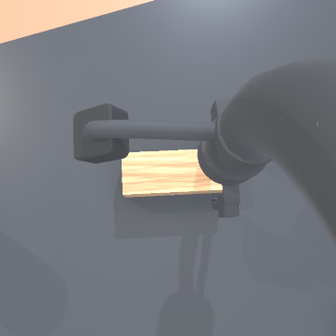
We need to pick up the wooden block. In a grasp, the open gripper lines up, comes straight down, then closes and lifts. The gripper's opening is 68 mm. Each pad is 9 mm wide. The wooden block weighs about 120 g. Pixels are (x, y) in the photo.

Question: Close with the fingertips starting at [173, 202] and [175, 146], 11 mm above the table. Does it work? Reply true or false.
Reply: true
